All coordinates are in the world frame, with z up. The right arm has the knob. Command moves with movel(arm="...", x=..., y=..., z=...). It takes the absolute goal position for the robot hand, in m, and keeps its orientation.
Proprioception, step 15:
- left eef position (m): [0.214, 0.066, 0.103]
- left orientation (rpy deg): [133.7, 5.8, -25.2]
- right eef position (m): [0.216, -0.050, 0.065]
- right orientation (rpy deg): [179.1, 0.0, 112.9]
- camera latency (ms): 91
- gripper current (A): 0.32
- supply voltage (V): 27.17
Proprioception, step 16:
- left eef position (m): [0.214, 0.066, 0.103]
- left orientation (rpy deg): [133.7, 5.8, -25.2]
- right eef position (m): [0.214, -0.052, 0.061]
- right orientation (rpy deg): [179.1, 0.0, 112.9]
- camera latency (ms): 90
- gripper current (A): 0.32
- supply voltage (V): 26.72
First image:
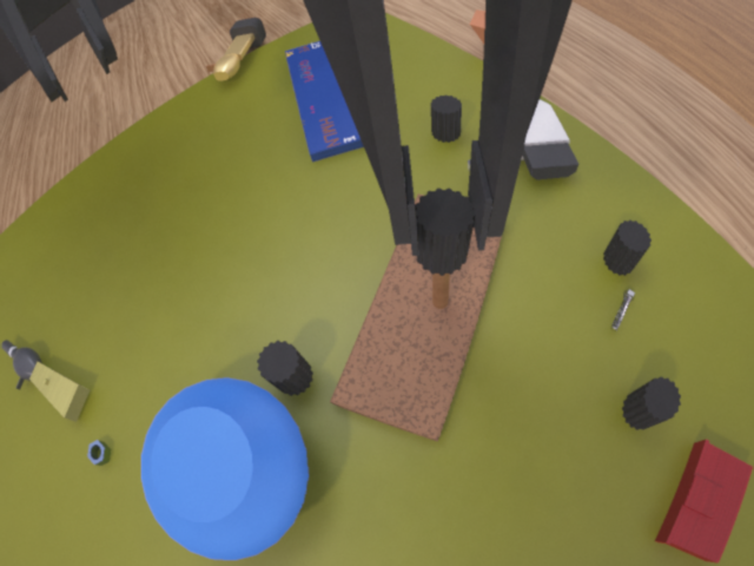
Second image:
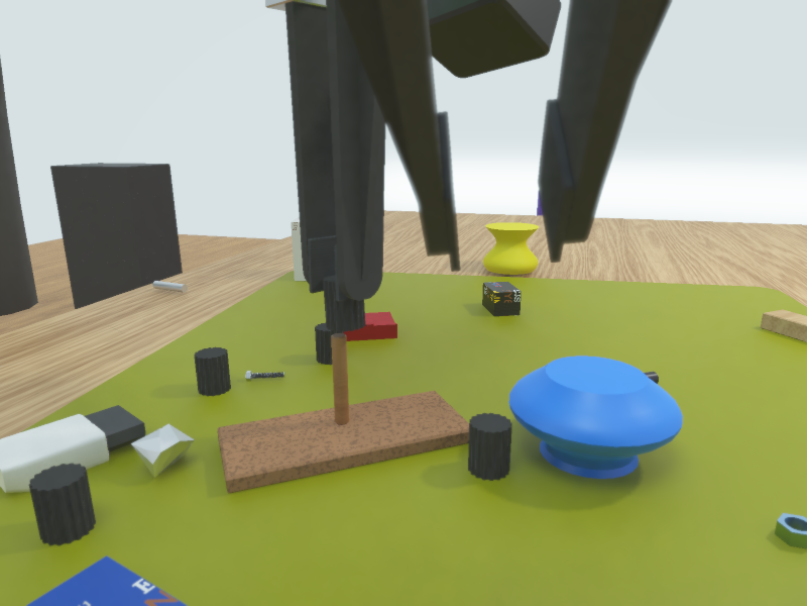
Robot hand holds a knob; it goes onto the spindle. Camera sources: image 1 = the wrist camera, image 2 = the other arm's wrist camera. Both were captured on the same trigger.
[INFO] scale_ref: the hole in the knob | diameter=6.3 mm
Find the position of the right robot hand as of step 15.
[0.216, -0.050, 0.065]
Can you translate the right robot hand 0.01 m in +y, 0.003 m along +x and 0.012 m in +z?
movel(arm="right", x=0.217, y=-0.042, z=0.073)
